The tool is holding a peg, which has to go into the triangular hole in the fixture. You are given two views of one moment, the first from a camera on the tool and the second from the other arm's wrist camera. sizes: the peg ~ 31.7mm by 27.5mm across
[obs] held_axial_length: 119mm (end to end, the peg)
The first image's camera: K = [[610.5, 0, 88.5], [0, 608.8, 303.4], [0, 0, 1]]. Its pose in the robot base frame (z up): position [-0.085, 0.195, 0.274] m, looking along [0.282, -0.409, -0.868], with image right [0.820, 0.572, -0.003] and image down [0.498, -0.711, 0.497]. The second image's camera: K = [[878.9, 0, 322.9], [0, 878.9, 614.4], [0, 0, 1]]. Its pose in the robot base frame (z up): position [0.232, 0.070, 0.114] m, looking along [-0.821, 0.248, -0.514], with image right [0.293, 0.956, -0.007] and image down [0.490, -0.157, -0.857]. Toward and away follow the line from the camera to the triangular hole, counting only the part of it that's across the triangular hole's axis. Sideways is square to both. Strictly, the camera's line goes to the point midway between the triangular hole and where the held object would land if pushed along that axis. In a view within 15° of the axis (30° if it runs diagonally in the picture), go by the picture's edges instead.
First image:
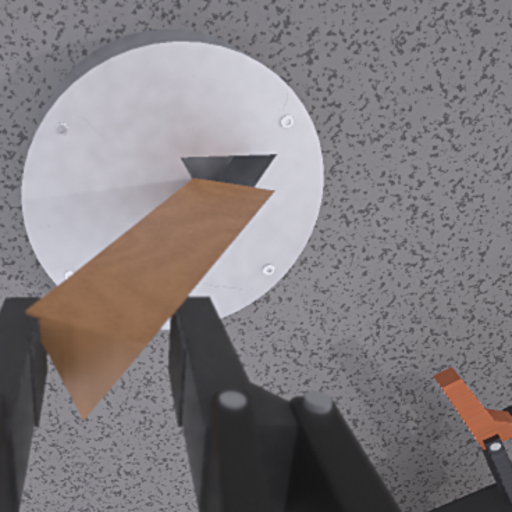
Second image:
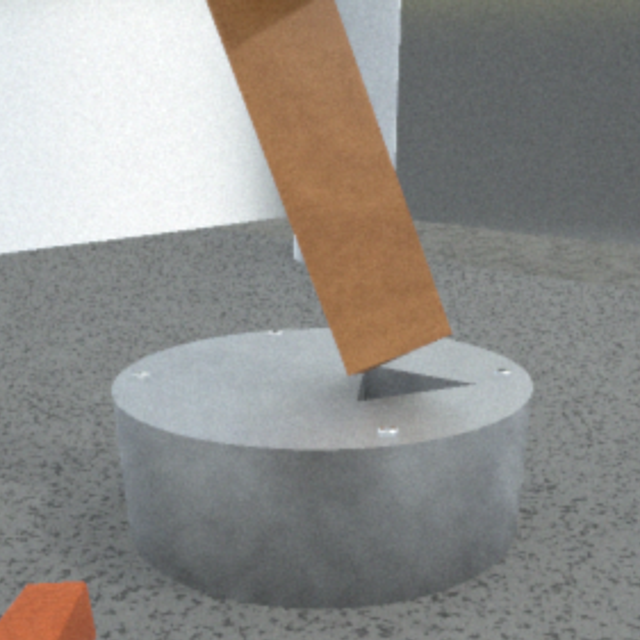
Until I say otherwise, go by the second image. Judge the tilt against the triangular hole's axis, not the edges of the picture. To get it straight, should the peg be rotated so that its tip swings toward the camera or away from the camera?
Away from the camera
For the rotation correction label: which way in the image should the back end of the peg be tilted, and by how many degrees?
Right, 23°
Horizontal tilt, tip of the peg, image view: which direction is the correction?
Left
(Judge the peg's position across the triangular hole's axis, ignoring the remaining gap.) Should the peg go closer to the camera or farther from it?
Farther
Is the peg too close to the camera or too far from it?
Too close
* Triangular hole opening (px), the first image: (226, 182)
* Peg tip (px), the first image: (230, 207)
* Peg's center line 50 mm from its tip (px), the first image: (185, 254)
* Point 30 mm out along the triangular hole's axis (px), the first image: (243, 210)
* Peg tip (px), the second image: (388, 361)
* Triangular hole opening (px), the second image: (399, 382)
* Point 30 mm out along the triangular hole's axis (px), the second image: (403, 269)
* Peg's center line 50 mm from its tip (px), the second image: (319, 175)
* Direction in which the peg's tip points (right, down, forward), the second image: [0.37, 0.91, 0.20]
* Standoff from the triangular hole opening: 8 mm
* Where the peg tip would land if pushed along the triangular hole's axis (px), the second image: (387, 389)
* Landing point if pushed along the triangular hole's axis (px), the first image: (226, 200)
